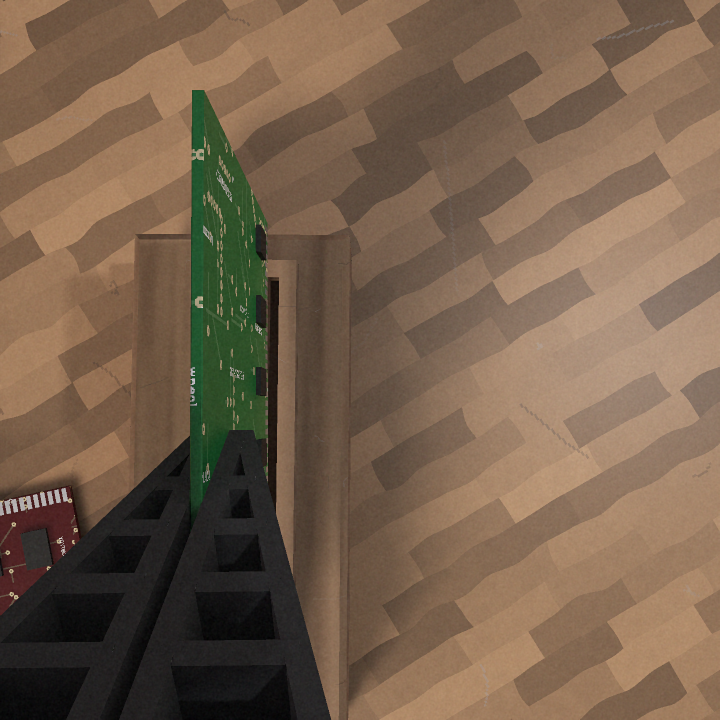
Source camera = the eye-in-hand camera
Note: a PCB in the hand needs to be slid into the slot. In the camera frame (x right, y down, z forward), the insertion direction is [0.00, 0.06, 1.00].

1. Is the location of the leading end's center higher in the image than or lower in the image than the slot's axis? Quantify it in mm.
11 mm higher
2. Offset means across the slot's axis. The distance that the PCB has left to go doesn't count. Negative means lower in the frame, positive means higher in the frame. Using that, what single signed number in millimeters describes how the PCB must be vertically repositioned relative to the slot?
-11 mm
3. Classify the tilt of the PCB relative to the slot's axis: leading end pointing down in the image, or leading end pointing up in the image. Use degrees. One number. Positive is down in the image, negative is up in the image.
1
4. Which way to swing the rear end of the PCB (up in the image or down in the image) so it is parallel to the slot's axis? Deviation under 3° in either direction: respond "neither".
neither
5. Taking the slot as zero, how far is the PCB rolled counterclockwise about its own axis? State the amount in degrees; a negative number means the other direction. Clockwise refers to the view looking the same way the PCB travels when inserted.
1
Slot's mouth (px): [270, 495]
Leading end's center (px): [264, 447]
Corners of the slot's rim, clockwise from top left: [267, 283], [279, 283], [273, 714], [261, 714]
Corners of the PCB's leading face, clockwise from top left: [260, 234], [267, 234], [268, 670], [261, 670]
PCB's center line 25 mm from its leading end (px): [246, 452]
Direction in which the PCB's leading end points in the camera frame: [0.00, 0.08, 1.00]
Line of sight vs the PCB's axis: 8°
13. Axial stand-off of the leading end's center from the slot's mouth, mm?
Unclear from nearly end-on: roughly 0 to 11 mm. A side view would settle it.
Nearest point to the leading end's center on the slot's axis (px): [265, 500]
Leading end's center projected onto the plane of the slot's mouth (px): [269, 444]
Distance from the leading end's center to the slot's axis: 11 mm
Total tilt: 1°
